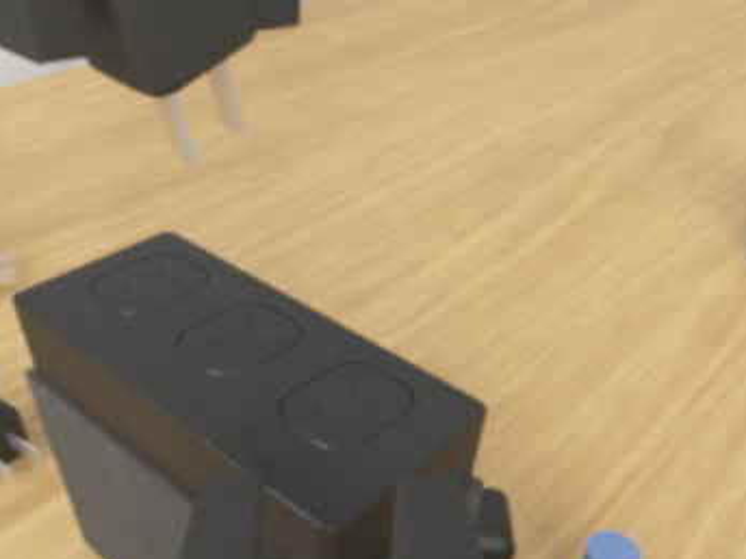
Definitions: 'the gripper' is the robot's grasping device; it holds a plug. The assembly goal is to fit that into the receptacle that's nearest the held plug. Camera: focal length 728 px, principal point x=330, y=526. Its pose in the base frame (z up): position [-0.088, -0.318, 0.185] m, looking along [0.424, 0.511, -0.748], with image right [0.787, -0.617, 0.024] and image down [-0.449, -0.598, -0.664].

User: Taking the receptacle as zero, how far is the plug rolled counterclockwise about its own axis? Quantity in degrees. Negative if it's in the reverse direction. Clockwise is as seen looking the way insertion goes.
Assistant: -3
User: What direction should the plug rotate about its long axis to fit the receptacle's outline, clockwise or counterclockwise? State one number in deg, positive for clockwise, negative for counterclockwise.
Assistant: -3
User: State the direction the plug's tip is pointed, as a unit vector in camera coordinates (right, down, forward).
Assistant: [0.16, 0.49, 0.86]
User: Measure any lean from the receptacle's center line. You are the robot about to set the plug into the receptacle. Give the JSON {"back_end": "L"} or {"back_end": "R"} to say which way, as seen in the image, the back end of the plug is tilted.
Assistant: {"back_end": "L"}
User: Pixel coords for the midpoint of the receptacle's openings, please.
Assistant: x=239, y=337
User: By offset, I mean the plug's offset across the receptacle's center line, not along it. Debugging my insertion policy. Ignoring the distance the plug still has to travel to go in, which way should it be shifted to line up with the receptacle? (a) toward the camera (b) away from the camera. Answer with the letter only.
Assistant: a
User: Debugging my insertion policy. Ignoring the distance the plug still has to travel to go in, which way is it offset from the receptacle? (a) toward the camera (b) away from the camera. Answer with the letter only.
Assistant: b
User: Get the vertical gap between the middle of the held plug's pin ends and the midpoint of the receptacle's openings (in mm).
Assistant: 44 mm
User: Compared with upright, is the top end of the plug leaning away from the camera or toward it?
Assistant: toward
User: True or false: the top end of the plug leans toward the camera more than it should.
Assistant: True
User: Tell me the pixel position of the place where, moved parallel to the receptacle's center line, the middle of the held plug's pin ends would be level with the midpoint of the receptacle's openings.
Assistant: x=228, y=327
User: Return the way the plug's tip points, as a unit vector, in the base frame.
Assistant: [0.27, 0.05, -0.96]
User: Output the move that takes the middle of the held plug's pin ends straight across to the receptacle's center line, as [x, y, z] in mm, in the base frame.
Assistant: [0.0, -5.4, 0.0]
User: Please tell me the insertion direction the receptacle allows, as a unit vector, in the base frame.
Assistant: [0.00, 0.00, -1.00]
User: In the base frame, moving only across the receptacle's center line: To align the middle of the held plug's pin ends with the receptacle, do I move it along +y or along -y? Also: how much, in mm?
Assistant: -y, 5 mm
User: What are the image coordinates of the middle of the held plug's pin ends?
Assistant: x=210, y=144
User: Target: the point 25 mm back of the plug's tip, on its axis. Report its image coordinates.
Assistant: x=168, y=13
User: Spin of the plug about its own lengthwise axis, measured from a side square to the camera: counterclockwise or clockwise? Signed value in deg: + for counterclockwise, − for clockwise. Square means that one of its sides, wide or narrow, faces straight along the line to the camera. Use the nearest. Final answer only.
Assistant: +29
